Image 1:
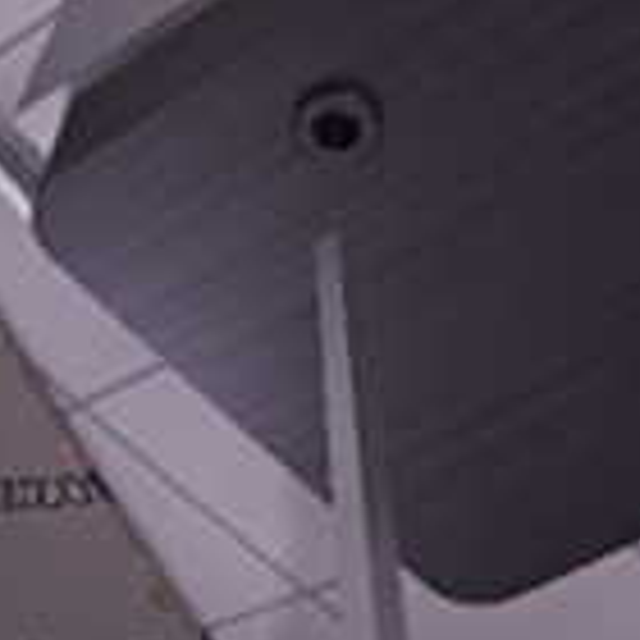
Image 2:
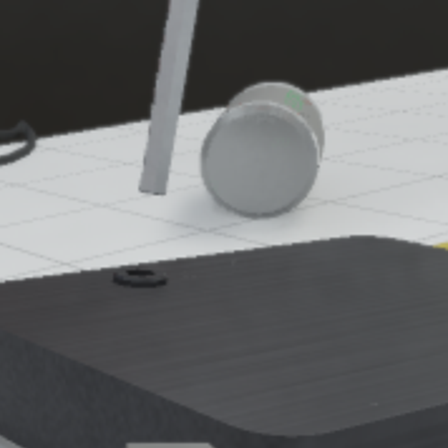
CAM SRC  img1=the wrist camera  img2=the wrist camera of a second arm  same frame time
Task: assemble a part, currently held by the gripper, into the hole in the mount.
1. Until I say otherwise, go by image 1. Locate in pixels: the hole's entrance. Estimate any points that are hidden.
(336, 131)
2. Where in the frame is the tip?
(339, 249)
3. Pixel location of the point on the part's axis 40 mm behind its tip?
(372, 601)
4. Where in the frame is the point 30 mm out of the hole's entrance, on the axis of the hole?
(300, 391)
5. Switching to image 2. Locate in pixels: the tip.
(151, 194)
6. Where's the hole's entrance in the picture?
(140, 272)
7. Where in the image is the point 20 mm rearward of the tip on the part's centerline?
(176, 45)
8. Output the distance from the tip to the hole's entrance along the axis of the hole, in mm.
11 mm
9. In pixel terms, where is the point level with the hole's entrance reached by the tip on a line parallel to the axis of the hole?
(148, 277)
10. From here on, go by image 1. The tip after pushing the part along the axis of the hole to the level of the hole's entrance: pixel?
(350, 160)
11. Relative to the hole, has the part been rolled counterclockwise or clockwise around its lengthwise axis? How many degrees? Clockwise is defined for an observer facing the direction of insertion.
Clockwise, 4°
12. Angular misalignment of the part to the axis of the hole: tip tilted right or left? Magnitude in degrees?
Left, 6°
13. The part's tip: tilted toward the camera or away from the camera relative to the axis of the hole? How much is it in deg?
Away, 10°
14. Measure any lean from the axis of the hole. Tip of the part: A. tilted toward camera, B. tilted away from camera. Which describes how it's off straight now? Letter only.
B
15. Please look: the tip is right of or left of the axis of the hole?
Right
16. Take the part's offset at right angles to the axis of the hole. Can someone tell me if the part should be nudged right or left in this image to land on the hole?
It should be nudged left.
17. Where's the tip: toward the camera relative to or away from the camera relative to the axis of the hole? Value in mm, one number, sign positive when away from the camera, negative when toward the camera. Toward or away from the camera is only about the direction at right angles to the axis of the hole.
3
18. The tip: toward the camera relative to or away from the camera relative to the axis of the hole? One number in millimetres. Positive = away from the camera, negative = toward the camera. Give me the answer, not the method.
3
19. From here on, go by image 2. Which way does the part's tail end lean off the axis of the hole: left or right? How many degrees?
Right, 7°
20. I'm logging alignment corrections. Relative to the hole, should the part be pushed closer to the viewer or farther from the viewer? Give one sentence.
It should be pushed farther from the viewer.
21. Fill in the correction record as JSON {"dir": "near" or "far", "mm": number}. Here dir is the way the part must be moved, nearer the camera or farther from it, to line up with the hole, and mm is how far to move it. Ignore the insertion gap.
{"dir": "far", "mm": 3}
